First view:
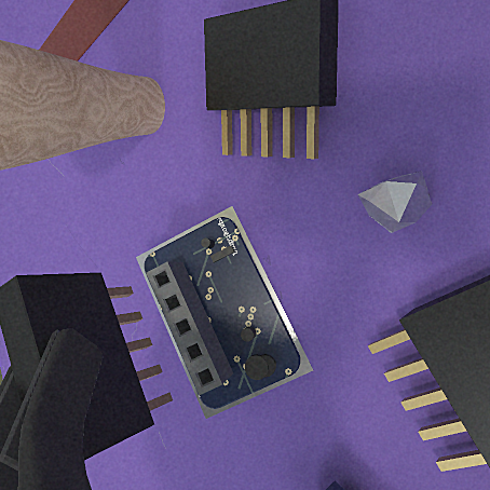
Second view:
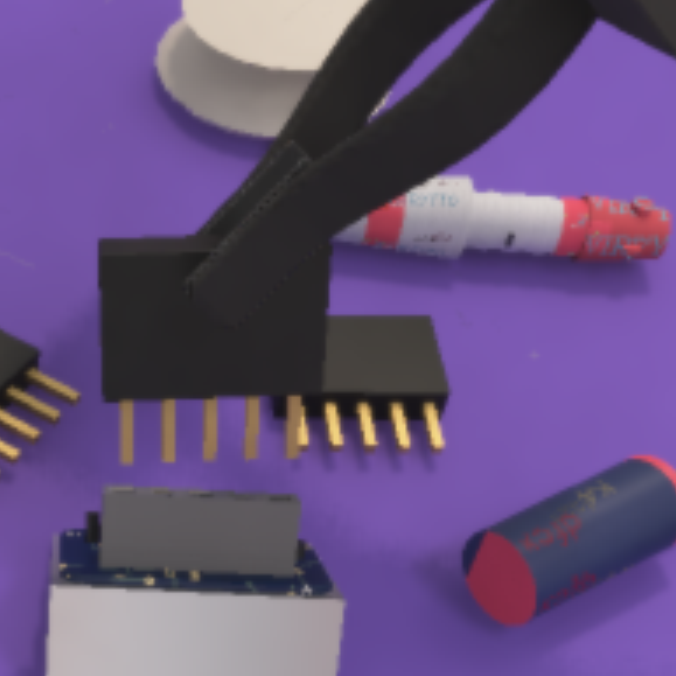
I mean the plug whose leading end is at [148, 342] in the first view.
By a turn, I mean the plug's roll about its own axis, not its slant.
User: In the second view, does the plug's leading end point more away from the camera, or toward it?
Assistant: away
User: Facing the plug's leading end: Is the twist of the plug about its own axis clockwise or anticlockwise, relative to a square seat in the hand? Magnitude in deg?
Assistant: 3° anticlockwise
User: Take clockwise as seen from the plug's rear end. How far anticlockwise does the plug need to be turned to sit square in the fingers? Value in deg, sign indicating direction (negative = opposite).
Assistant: 3
